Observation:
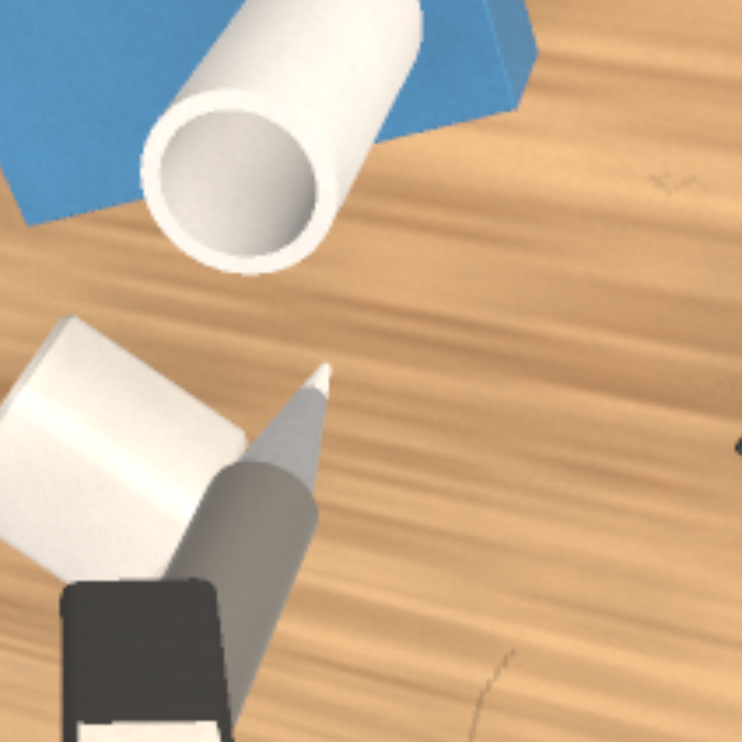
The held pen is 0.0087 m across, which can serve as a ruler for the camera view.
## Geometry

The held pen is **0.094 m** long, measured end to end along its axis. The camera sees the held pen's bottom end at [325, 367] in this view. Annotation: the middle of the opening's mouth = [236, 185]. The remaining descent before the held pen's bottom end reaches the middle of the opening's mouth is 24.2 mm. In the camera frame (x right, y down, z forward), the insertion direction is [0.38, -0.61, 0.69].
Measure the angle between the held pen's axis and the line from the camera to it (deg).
36.3°
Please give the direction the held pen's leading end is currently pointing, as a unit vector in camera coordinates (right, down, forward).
[0.38, -0.61, 0.69]
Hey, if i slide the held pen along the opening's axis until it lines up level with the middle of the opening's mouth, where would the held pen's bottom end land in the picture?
[389, 227]
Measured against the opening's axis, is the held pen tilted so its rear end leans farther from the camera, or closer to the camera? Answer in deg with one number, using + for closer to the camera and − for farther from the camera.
0.0
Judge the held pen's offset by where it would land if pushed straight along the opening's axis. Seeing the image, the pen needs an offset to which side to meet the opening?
The left
